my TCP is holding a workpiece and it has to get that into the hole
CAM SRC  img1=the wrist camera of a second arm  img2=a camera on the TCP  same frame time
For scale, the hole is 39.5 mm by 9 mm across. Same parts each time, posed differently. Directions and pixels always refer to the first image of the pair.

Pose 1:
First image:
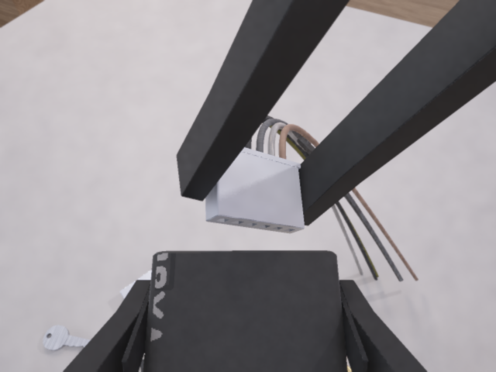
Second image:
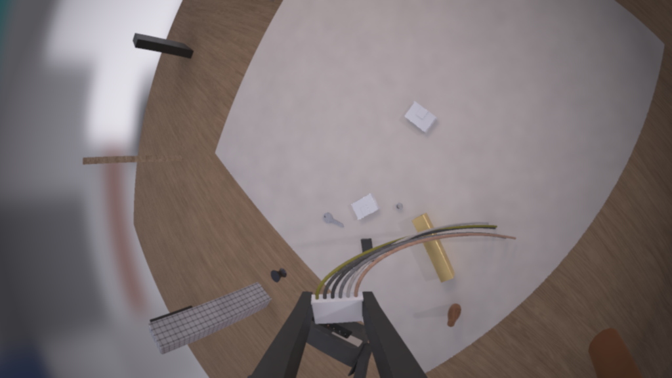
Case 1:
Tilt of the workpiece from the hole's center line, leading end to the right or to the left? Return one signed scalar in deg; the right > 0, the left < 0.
2
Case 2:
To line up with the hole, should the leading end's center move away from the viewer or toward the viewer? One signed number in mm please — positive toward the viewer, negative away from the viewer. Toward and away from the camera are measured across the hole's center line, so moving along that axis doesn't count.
3.0
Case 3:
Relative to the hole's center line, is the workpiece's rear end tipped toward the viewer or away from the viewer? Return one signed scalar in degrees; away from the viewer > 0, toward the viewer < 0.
0
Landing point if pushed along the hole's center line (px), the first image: (258, 257)
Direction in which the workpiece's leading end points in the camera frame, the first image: [0.05, 0.93, -0.37]

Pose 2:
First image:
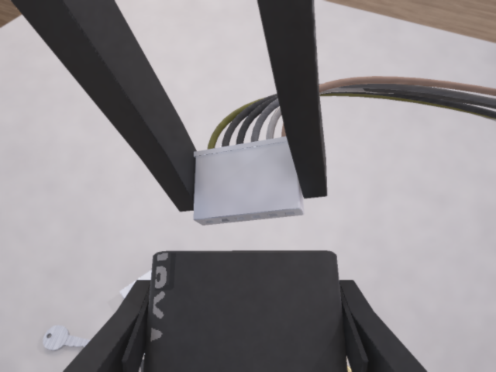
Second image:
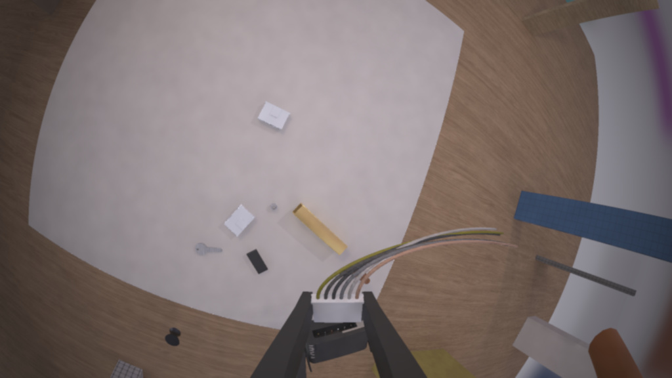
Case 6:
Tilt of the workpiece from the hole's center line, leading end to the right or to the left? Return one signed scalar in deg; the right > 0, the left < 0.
0
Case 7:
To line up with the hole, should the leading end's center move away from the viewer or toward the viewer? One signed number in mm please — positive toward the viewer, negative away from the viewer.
0.8
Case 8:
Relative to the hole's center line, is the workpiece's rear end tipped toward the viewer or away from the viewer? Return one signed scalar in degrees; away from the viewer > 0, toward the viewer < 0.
0
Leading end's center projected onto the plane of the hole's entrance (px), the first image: (248, 256)
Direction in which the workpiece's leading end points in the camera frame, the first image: [0.01, 0.93, -0.37]

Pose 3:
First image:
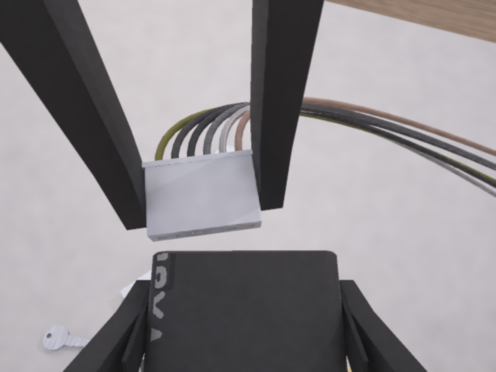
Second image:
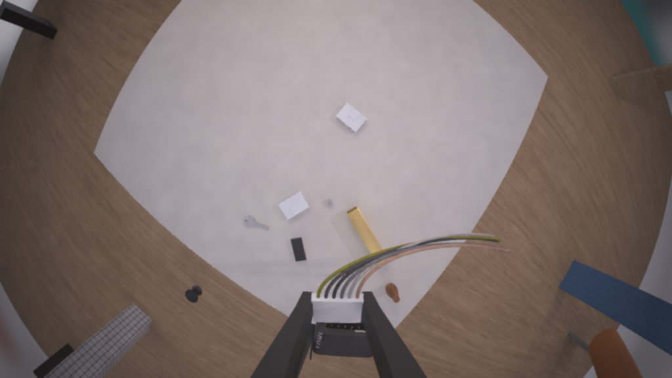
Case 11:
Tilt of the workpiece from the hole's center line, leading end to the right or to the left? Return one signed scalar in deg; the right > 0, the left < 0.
7
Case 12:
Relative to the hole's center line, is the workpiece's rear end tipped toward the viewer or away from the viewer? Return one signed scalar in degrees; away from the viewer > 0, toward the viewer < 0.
0
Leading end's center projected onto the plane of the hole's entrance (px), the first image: (205, 256)
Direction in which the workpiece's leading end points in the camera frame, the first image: [0.13, 0.93, -0.35]

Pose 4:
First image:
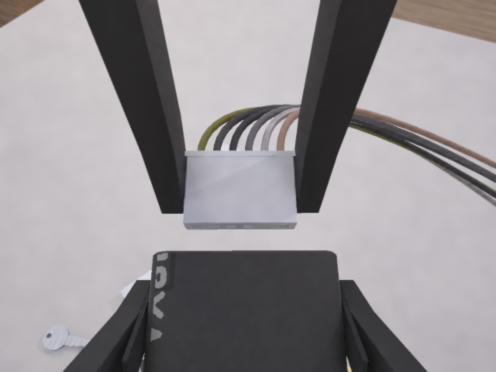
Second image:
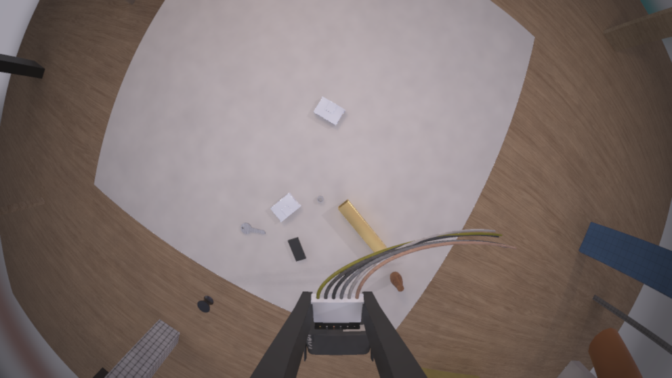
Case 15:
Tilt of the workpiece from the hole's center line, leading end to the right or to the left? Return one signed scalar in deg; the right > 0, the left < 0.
0
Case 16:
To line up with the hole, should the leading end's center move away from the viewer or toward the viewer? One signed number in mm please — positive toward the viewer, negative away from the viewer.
0.0
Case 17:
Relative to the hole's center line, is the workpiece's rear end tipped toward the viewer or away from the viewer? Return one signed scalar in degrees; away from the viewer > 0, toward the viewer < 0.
0
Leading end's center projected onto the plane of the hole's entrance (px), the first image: (240, 256)
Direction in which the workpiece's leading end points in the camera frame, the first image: [0.01, 0.93, -0.37]
